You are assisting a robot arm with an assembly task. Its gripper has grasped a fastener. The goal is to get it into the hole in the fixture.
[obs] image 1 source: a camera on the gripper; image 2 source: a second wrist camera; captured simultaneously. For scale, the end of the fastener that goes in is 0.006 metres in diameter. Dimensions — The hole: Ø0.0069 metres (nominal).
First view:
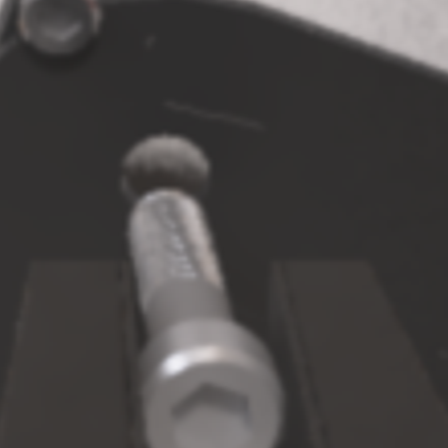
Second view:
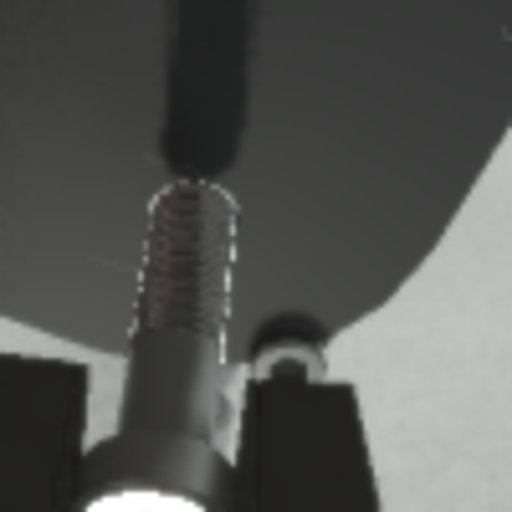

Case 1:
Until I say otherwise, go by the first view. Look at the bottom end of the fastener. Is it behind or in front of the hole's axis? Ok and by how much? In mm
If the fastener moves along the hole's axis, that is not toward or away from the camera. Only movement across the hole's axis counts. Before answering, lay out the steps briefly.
The first view: tip at (167, 225), hole at (165, 178)
The second view: tip at (194, 212), hole at (193, 218)
Let g be the gap along the axis, d the offset away from the first view's camera, and s the offset to the right in the first view
s ≈ 0.0 mm
In the first view it looks 3.6 mm out along the axis: 0.41 g + 0.91 d = 3.6
In the second view it looks -0.5 mm out along the axis: 0.56 g - 0.83 d - 0.03 s = -0.5
Solving: g = 3.0 mm, d = 2.6 mm
Answer: behind, 2.6 mm
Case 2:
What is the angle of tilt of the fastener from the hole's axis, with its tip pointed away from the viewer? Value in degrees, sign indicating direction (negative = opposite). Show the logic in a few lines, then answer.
Tip at (167, 225)
30 mm back along its center line: (207, 403)
If it were straight, that would be at (172, 434)
The difference has a component of 28.8 px toward the viewer
At about 14.32 px/mm, that's 28.8 / 14.32 = 2.0 mm
Its tail end leans asin(2.0 / 30) = 4° that way, so its tip points away from the viewer
Answer: +4
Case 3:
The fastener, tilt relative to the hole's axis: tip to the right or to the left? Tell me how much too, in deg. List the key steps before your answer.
Tip at (167, 225)
30 mm back along its center line: (207, 403)
If it were straight, that would be at (172, 434)
The difference has a component of 35.9 px to the right
At about 16.11 px/mm, that's 35.9 / 16.11 = 2.2 mm
Its tail end leans asin(2.2 / 30) = 4° that way, so its tip points to the left
Answer: left, 4°
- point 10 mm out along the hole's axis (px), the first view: (167, 234)
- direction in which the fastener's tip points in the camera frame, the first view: [-0.03, -0.20, 0.98]
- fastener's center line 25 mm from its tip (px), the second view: (162, 450)
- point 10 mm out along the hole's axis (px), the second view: (193, 295)
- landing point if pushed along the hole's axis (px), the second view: (194, 190)
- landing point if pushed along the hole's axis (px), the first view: (166, 209)
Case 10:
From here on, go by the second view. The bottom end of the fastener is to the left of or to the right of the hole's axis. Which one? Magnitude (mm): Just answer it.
right, 0.1 mm
